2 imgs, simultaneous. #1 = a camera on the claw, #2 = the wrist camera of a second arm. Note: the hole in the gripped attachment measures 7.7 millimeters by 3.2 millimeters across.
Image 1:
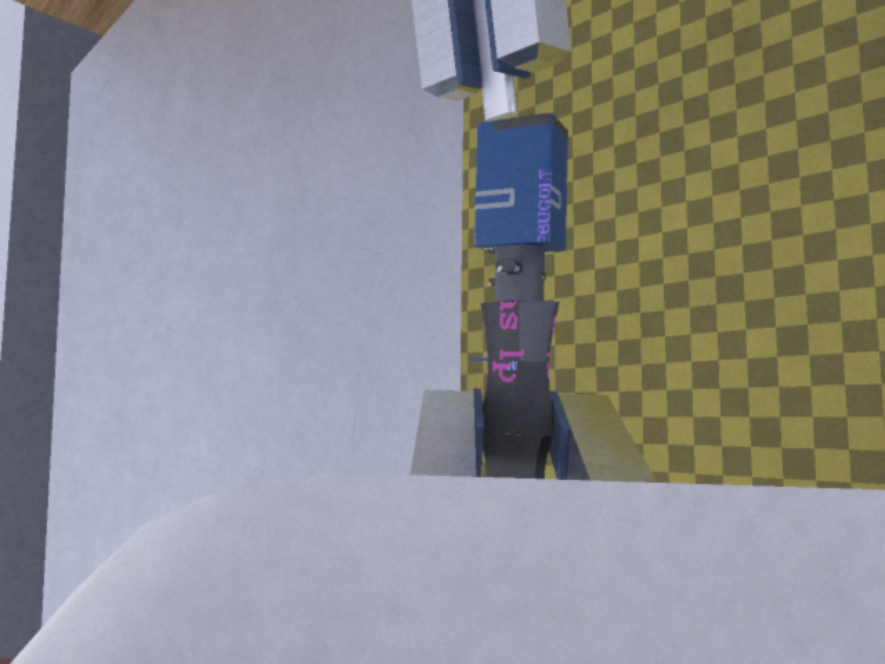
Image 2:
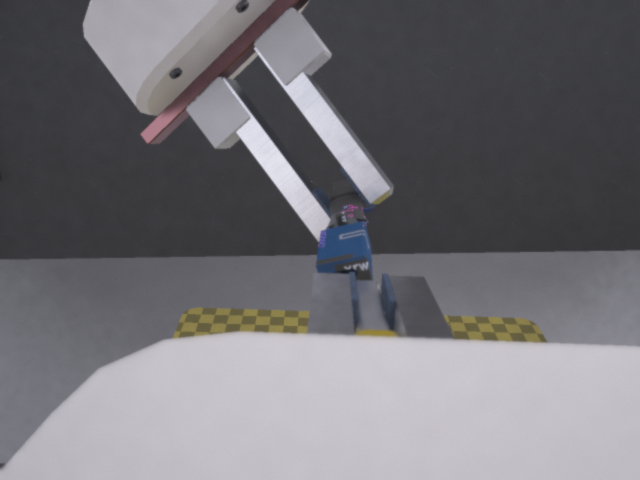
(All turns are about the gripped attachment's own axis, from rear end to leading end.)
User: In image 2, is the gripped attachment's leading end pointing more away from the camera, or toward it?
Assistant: toward
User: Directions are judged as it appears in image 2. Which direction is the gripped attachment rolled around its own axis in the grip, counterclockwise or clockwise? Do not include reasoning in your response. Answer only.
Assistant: clockwise
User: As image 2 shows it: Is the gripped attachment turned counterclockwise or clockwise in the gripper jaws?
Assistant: clockwise
